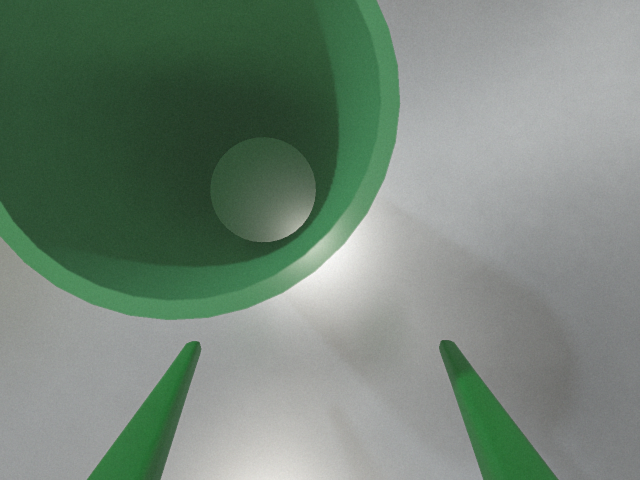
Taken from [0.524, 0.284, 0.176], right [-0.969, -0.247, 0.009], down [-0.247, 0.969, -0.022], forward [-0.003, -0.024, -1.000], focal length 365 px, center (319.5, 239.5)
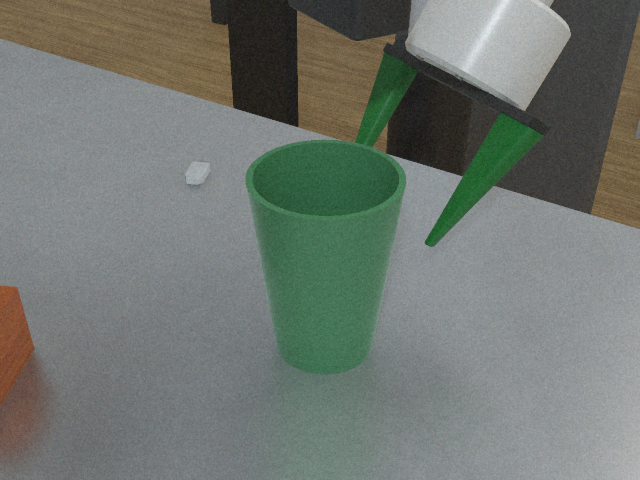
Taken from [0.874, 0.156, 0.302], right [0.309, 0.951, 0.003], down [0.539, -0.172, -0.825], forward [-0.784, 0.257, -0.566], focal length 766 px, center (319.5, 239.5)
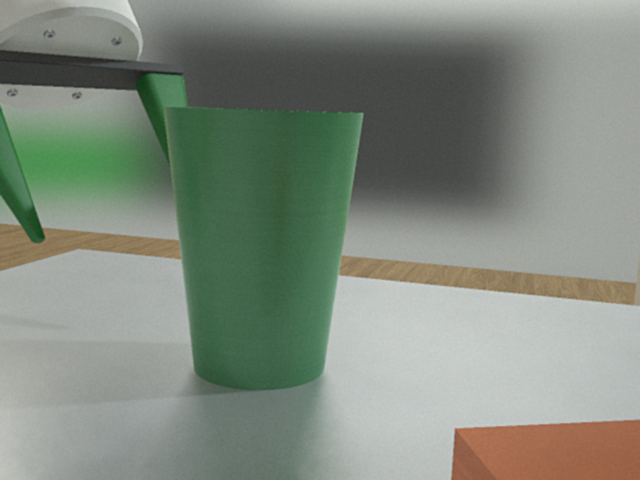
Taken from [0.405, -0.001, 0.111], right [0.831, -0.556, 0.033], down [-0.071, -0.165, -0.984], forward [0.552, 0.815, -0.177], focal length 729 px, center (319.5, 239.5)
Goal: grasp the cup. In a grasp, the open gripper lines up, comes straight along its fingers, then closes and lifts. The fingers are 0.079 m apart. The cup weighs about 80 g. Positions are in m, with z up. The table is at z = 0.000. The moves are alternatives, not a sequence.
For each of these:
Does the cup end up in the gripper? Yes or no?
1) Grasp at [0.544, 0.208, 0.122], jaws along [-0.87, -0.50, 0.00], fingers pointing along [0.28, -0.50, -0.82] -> No
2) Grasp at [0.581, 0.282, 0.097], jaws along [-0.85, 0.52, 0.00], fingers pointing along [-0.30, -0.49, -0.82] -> No
